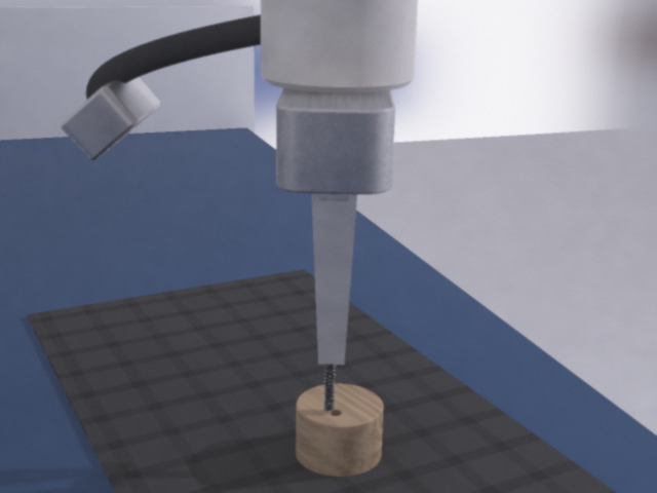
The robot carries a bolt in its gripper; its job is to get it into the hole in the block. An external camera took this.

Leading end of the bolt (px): (328, 410)
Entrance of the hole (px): (335, 412)
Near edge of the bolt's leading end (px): (328, 411)
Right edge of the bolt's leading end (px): (334, 410)
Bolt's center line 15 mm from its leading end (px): (329, 382)
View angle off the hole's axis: 61 degrees
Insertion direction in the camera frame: [-0.02, 0.95, 0.32]
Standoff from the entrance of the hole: 1.1 mm
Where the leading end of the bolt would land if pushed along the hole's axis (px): (328, 412)
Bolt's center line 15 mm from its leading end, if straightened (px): (329, 385)

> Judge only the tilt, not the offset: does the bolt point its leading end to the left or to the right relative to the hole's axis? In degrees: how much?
0 degrees

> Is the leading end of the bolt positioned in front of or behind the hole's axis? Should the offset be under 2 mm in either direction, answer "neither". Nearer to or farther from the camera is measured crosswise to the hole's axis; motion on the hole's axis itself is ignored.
neither

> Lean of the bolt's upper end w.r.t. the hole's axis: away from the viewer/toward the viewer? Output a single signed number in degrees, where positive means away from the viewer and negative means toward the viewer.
21
